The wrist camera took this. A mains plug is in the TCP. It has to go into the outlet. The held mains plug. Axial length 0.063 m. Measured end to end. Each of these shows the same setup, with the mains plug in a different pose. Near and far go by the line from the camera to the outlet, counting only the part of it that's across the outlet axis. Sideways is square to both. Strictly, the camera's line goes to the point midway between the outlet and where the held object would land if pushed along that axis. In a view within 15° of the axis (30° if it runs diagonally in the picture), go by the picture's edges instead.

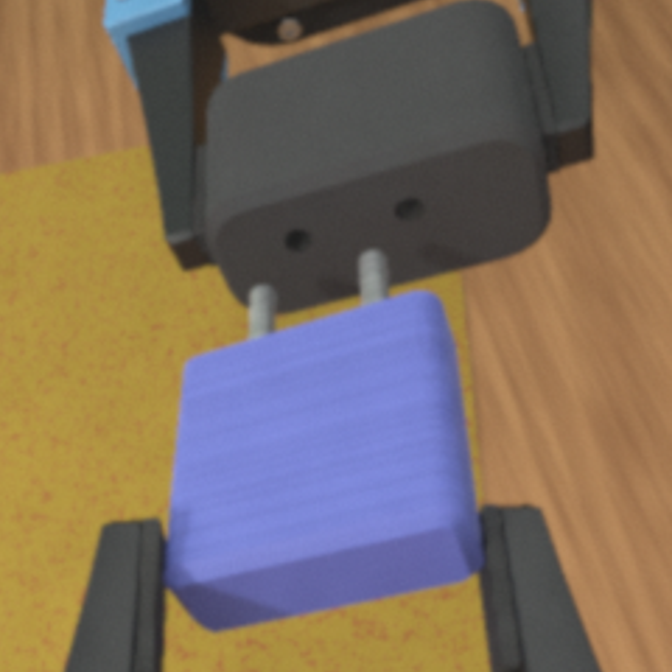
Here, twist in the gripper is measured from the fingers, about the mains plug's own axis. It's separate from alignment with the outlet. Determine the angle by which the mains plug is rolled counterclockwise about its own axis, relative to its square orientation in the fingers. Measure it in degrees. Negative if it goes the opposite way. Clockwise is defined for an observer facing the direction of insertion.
+18.6
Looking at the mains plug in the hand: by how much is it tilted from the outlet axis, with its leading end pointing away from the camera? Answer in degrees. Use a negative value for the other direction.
+7.2
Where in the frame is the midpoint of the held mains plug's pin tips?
(317, 276)
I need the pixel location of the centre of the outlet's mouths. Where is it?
(353, 225)

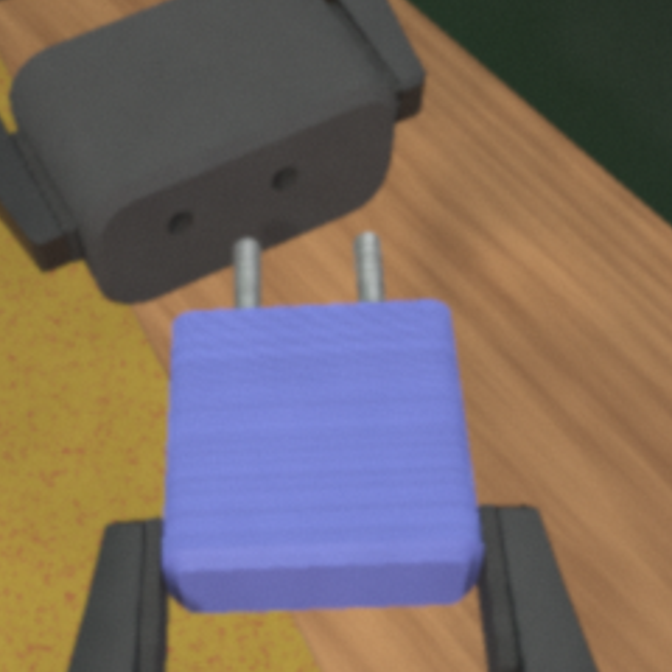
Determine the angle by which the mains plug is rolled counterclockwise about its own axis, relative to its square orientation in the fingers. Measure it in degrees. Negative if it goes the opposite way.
0.0
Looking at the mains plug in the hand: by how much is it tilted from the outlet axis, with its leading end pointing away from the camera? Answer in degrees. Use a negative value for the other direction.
+18.2
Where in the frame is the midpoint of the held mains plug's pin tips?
(306, 244)
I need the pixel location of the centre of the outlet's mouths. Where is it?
(233, 200)

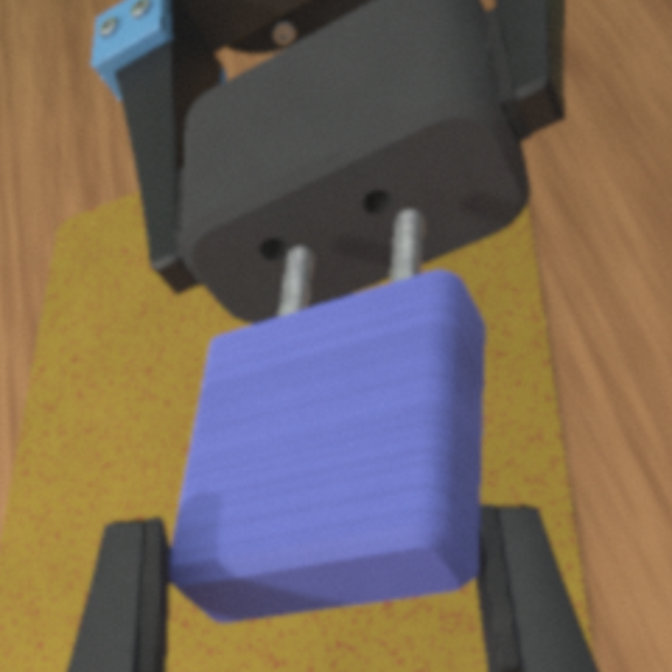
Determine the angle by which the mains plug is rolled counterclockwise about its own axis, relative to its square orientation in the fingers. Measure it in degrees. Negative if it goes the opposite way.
+26.7
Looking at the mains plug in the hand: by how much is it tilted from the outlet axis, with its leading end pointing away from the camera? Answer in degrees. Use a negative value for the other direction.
-1.0
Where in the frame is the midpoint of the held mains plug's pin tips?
(354, 237)
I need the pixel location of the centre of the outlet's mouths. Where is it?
(324, 226)
